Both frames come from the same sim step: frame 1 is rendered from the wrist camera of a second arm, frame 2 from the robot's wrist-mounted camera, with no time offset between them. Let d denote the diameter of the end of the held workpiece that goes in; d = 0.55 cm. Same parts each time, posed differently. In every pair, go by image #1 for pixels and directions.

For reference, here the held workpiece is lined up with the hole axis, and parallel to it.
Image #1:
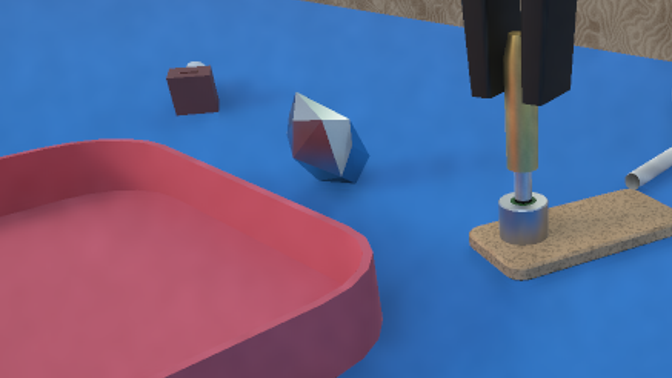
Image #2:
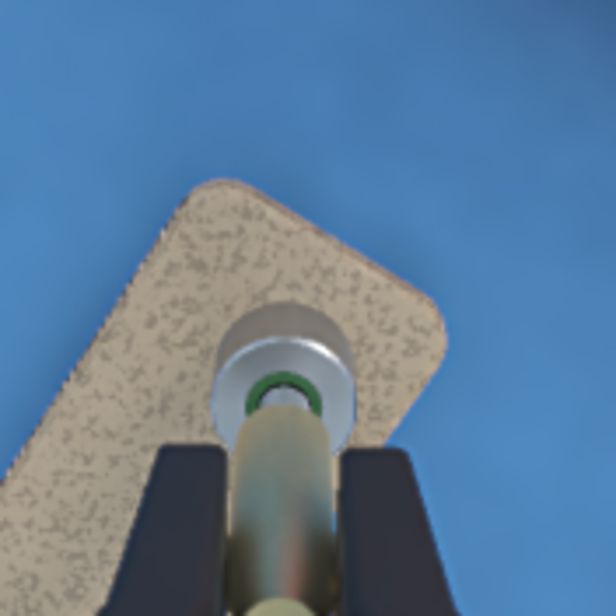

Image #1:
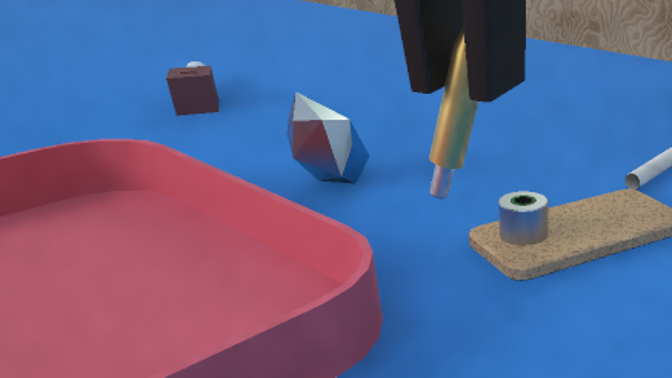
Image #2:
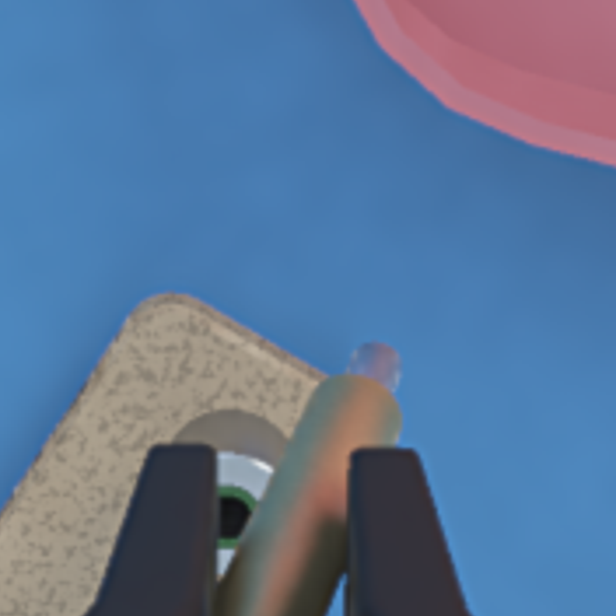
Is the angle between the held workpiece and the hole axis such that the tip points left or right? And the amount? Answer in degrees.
Left, 16.5°

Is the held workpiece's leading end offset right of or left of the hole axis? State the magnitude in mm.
Left, 26 mm
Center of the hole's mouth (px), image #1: (523, 200)
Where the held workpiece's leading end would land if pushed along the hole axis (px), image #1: (440, 218)
